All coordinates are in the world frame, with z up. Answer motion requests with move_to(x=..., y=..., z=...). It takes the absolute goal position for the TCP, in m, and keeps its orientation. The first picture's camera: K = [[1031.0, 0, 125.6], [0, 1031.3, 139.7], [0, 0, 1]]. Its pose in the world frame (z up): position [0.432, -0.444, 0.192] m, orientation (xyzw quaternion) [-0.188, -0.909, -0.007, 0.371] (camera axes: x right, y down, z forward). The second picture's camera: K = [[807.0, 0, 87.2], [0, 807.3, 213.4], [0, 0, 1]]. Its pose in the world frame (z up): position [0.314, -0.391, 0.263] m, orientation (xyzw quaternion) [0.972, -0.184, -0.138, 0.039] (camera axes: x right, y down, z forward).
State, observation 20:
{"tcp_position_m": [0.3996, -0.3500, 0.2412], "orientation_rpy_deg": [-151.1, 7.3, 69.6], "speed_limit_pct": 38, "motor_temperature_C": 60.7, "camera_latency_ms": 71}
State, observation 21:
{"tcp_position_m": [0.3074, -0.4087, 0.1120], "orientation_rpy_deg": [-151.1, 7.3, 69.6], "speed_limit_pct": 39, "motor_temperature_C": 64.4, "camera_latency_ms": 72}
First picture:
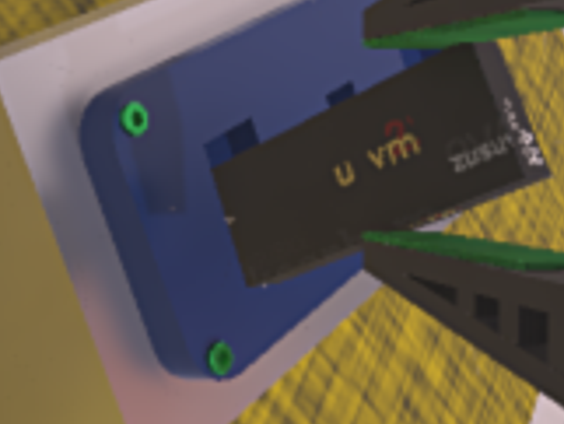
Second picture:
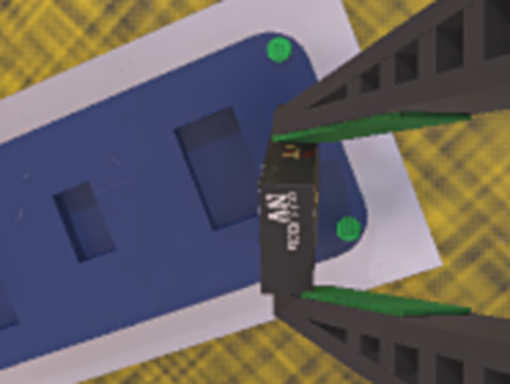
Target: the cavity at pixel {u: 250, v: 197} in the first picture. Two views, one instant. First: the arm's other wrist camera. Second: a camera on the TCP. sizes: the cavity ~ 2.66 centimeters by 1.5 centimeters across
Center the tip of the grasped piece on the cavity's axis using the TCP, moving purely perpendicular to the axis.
move_to(x=0.2890, y=-0.4074, z=0.1120)
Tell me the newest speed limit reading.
39%
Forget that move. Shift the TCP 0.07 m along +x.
move_to(x=0.3774, y=-0.4087, z=0.1120)
